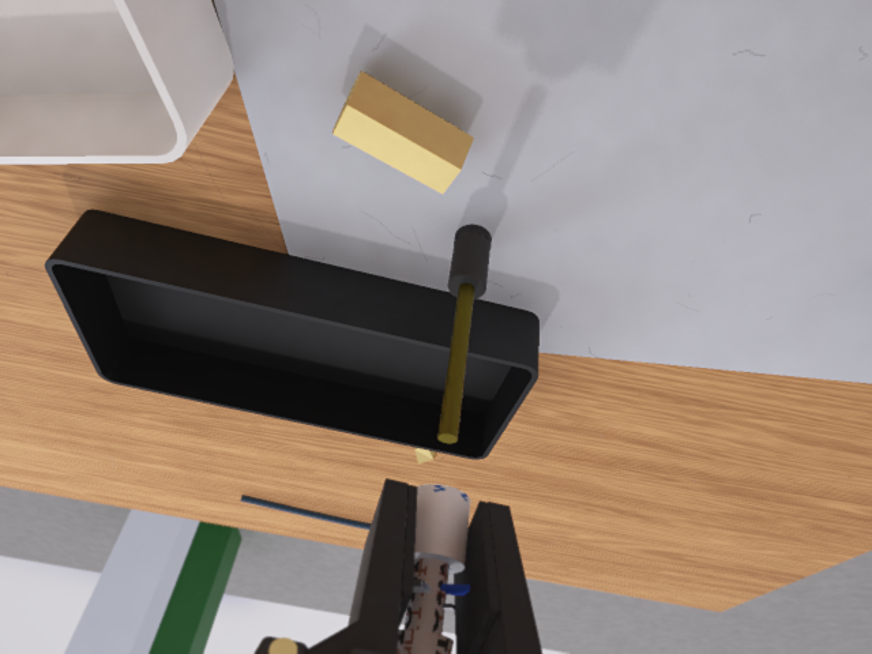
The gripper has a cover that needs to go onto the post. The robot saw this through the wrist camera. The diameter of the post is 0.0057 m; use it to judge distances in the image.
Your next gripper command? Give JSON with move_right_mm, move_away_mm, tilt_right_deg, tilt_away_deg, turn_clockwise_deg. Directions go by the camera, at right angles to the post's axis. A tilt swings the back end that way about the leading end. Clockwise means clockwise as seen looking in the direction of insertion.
{"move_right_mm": 0.0, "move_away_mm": 0.0, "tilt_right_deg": 0, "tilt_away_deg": 0, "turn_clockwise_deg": 0}
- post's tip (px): (447, 438)
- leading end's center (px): (440, 496)
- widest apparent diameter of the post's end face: 20 px
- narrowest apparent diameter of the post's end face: 9 px
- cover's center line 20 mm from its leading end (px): (430, 574)
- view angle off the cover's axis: 68.0°
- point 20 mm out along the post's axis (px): (438, 505)
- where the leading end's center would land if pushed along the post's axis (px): (447, 438)
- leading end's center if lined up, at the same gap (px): (440, 496)
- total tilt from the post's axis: 0.1°
